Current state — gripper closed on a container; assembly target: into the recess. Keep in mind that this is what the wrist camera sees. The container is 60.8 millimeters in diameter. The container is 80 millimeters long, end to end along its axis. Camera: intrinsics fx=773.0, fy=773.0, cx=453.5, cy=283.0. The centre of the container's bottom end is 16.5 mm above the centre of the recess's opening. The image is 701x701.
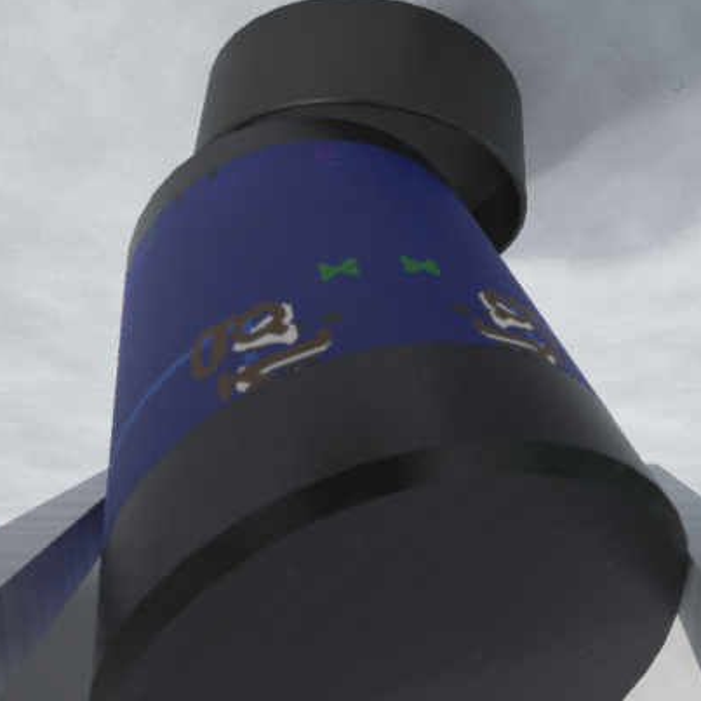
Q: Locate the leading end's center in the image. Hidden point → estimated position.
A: (307, 273)
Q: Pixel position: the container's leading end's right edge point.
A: (454, 270)
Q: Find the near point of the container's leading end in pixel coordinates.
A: (296, 125)
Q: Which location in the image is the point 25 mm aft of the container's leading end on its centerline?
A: (331, 356)
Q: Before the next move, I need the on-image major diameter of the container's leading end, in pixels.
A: 320
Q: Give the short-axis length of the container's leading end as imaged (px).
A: 267
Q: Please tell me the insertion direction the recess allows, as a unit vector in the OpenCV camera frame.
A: [0.00, -0.88, 0.48]
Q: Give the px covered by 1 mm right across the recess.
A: 5.1
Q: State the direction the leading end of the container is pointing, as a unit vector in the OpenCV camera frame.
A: [-0.30, -0.52, 0.80]
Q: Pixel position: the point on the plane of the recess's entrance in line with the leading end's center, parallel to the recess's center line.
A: (315, 198)
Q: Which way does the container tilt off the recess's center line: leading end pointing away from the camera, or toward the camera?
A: Away
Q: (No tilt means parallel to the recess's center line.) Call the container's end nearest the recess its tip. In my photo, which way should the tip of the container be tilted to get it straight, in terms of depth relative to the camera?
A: Toward the camera
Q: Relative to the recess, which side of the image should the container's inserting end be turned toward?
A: Right
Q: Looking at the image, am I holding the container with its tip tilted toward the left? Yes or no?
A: Yes
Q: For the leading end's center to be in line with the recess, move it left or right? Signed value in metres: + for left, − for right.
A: -0.0090
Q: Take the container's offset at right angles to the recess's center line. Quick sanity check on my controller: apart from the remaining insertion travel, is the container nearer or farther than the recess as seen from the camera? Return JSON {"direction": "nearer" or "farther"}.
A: {"direction": "nearer"}
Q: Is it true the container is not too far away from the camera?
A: Yes
